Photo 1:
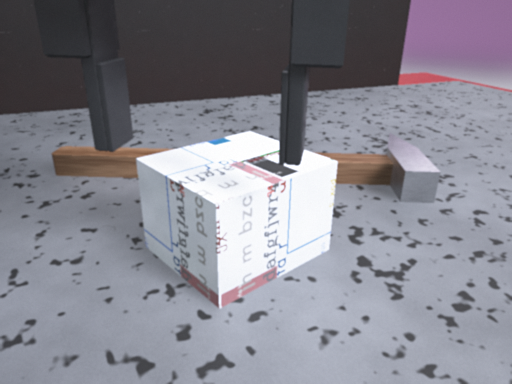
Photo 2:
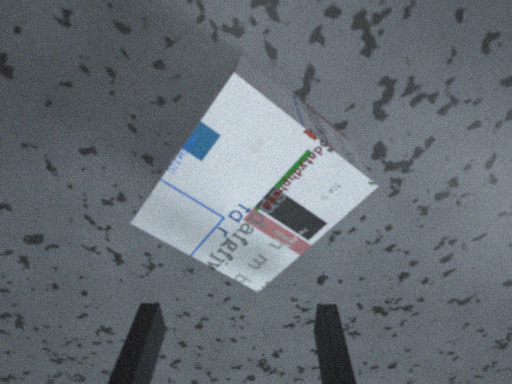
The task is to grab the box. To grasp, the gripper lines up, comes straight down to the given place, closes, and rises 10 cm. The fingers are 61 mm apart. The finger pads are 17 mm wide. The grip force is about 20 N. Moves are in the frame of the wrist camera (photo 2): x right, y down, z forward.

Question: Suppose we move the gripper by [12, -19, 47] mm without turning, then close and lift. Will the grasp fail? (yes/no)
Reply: yes

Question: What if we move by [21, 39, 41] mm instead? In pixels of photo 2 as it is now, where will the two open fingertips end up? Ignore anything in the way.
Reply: [226, 357] and [340, 358]

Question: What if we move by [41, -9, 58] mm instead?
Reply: [262, 261] and [365, 261]
